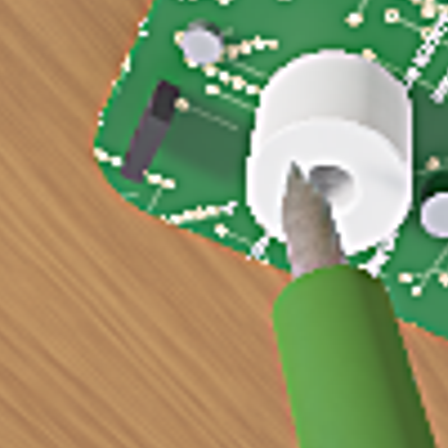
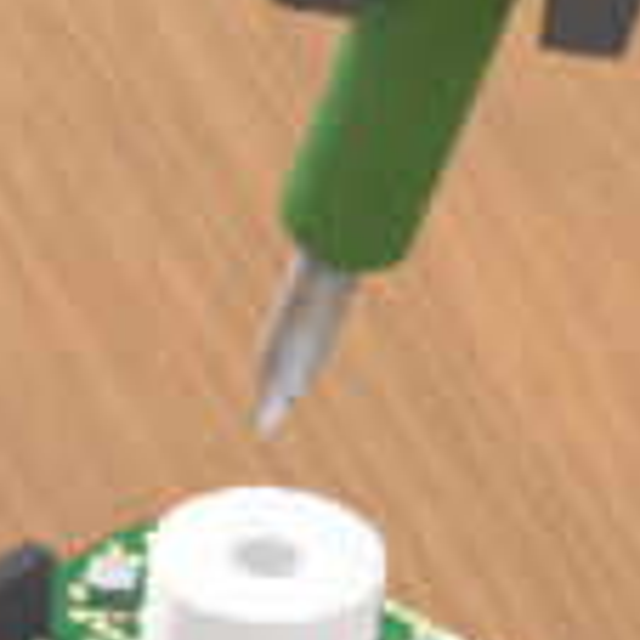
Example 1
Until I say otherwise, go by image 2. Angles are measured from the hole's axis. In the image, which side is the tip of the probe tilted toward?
Left
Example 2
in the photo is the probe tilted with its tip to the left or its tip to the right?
left
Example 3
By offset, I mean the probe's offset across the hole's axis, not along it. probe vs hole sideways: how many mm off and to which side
2 mm, left
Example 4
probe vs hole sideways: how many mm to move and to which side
2 mm, right
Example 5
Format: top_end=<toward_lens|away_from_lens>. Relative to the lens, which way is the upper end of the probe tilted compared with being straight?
top_end=toward_lens
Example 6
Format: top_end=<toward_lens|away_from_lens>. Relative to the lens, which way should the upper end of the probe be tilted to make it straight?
top_end=away_from_lens
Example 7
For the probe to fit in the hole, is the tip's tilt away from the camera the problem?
Yes
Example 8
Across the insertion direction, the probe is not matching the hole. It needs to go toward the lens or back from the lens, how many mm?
Toward the lens, 9 mm.
